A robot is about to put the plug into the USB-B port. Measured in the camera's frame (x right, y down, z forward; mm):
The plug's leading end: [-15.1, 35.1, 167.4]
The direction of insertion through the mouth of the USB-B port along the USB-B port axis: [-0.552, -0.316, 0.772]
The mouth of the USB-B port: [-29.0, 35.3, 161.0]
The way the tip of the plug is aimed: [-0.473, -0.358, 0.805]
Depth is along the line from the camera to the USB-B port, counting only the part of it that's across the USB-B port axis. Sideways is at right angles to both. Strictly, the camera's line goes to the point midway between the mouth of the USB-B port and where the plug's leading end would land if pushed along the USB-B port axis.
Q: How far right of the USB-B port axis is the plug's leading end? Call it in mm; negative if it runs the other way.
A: 11.6
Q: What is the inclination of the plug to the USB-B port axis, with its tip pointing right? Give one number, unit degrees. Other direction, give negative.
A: 5
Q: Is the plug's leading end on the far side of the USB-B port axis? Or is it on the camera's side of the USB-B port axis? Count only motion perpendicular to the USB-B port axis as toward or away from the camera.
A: far side
